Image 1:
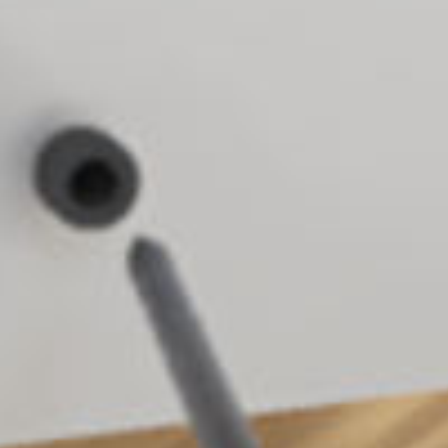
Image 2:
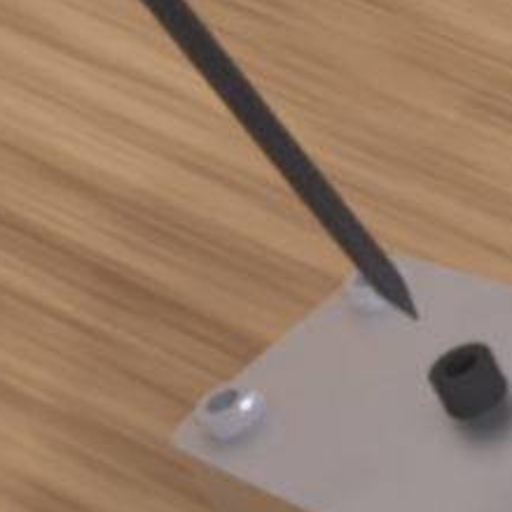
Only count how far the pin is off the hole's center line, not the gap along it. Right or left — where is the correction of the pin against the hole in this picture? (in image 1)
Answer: Left
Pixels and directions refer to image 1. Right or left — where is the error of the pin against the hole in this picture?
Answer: Right
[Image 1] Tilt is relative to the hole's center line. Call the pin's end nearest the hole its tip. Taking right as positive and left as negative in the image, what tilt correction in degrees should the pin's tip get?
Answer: -6°
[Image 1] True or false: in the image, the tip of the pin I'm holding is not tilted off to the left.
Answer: True
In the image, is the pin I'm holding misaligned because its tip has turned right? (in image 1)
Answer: Yes
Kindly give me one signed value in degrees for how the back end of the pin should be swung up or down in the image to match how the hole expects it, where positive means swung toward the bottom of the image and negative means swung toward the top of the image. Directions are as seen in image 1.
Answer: -7°
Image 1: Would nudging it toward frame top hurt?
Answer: No
